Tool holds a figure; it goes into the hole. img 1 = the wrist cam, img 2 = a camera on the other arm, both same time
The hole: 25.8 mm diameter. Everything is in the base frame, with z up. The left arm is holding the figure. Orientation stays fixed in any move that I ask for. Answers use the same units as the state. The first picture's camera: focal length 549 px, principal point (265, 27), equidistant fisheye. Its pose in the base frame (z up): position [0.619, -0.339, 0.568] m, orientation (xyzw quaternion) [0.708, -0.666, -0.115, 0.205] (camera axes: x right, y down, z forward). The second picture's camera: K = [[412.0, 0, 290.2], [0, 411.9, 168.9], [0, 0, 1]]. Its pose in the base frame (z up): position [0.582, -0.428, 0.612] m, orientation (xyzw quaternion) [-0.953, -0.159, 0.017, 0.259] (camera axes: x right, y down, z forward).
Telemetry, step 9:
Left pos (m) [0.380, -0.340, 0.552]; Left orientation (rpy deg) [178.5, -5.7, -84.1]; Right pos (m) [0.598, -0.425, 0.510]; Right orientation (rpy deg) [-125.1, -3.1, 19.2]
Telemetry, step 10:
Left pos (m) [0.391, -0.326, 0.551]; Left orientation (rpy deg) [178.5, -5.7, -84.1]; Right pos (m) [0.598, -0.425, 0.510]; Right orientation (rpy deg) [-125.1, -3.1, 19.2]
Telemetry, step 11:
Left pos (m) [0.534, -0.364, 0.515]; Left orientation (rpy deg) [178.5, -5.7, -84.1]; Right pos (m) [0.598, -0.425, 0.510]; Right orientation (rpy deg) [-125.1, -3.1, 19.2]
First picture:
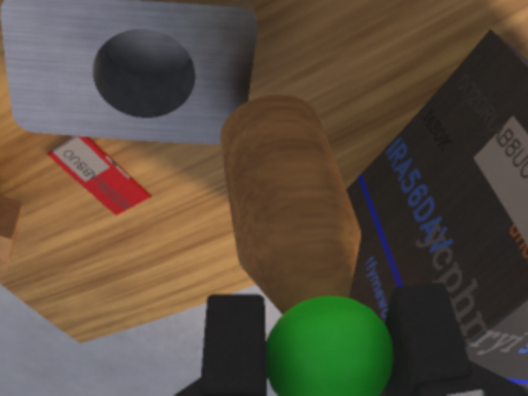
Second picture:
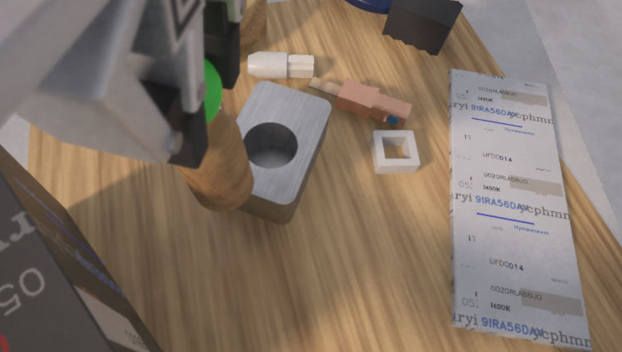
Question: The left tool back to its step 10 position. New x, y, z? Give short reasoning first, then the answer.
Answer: Now at [0.534, -0.364, 0.515]
Move by [-0.143, 0.038, 0.036]
x: 0.534 - 0.143 = 0.391
y: -0.364 + 0.038 = -0.326
z: 0.515 + 0.036 = 0.551
Answer: [0.391, -0.326, 0.551]
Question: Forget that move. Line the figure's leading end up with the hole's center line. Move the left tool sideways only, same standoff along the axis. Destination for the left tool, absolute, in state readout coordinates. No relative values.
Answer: [0.543, -0.333, 0.515]
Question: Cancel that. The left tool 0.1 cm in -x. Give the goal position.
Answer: [0.533, -0.364, 0.515]
